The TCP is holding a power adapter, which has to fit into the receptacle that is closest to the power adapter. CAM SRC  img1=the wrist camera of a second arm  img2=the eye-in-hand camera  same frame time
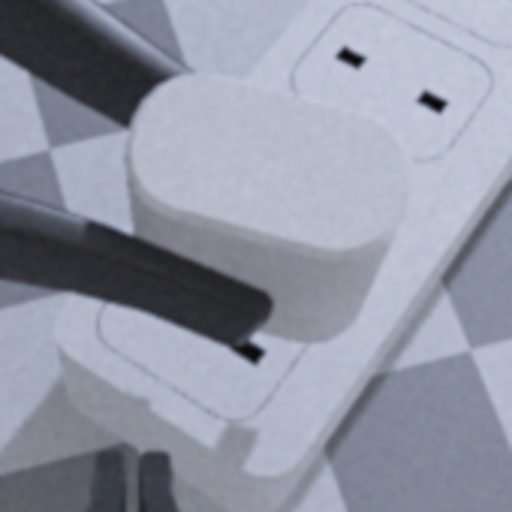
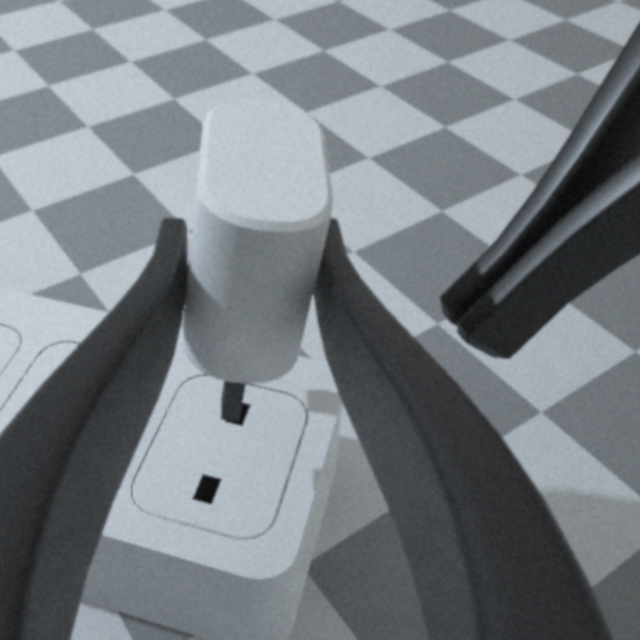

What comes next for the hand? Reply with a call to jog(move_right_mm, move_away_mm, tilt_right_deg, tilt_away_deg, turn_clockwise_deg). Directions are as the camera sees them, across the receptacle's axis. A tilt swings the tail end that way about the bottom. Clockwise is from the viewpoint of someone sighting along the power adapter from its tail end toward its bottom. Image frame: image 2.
jog(-2.2, -8.1, -7, 0, 17)
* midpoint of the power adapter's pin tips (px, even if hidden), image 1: (246, 304)
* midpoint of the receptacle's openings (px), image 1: (205, 323)
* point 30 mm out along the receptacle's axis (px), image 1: (212, 252)
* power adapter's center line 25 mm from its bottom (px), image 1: (254, 254)
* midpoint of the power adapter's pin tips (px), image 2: (230, 371)
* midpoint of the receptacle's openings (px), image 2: (223, 449)
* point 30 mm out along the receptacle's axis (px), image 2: (220, 360)
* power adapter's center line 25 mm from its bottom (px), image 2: (244, 290)
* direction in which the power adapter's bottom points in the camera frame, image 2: [-0.12, 0.79, 0.61]
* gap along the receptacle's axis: 17.2 mm
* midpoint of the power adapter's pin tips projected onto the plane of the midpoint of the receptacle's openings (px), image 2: (231, 420)
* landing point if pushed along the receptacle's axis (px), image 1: (240, 342)
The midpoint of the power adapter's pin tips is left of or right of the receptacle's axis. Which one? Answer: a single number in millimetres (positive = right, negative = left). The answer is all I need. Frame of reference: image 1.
7.8
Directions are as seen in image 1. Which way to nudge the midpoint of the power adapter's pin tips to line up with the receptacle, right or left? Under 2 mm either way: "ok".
left
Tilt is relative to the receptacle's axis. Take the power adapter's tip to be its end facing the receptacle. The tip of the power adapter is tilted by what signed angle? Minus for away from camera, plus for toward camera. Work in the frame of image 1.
-7°
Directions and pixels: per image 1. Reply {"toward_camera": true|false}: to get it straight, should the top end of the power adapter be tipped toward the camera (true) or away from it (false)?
{"toward_camera": false}
